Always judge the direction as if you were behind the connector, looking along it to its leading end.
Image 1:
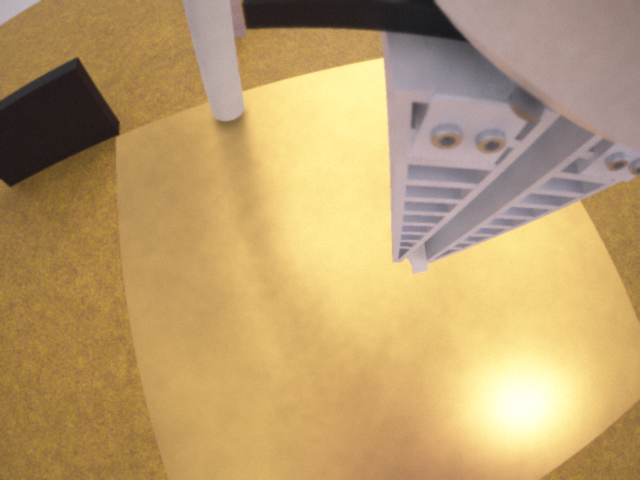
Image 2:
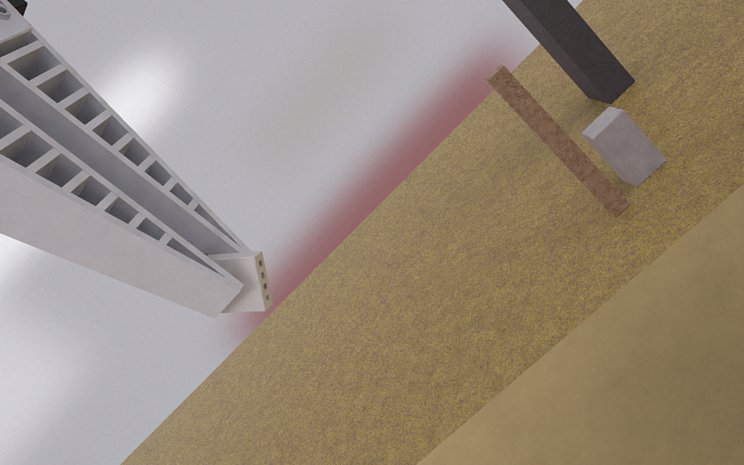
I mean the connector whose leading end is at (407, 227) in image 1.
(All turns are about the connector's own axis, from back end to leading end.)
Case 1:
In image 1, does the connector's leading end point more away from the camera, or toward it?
away

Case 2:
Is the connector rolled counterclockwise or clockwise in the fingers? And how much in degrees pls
17.8 deg counterclockwise
